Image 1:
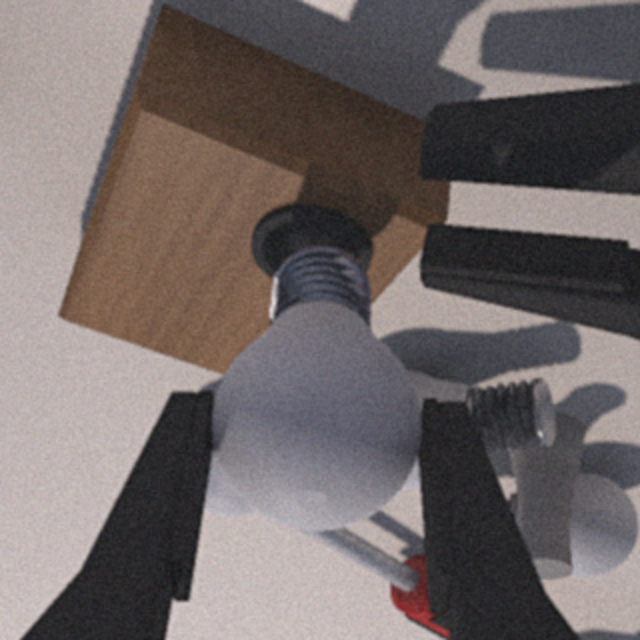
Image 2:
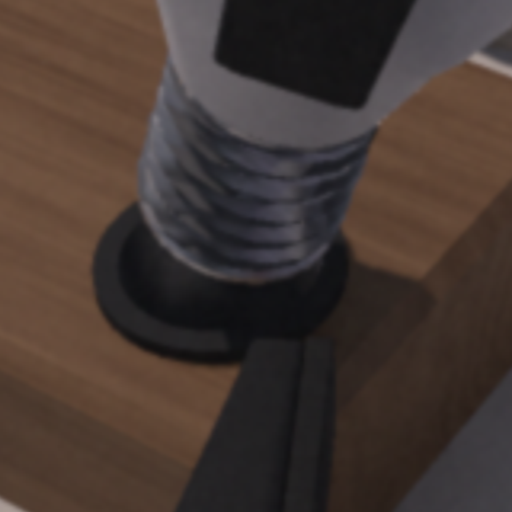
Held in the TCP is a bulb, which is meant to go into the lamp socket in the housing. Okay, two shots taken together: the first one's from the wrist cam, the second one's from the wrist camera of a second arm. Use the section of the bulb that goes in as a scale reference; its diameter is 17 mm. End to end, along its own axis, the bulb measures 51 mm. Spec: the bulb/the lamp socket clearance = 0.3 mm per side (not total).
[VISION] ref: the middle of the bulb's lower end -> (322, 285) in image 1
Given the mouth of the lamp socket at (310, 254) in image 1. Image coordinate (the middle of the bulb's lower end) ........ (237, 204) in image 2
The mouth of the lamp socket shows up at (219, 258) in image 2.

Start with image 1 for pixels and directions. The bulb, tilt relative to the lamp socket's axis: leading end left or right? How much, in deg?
3 degrees left
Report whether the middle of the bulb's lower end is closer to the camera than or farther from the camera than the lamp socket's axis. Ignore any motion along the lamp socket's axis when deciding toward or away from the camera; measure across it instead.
Closer
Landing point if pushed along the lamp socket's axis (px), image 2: (246, 287)
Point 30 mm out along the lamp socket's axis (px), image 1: (287, 394)
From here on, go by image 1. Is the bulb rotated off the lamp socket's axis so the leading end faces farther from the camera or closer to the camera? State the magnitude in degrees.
18 degrees farther
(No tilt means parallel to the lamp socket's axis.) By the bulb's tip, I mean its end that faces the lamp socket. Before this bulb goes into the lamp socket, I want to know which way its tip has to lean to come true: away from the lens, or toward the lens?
Toward the lens
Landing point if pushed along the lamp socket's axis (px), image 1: (328, 244)
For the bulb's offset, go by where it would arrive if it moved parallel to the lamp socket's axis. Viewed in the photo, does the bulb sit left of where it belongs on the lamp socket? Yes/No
No
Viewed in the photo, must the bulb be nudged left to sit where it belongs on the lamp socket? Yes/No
Yes
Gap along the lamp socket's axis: 9 mm
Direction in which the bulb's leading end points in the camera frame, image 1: [0.07, -0.69, 0.72]
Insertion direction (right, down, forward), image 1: [0.15, -0.87, 0.46]
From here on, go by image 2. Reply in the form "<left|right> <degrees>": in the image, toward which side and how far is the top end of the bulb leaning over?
right 16
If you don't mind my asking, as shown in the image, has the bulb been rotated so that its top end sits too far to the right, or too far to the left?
Its top end sits 16° too far to the right.
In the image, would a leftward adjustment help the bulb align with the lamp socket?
Yes
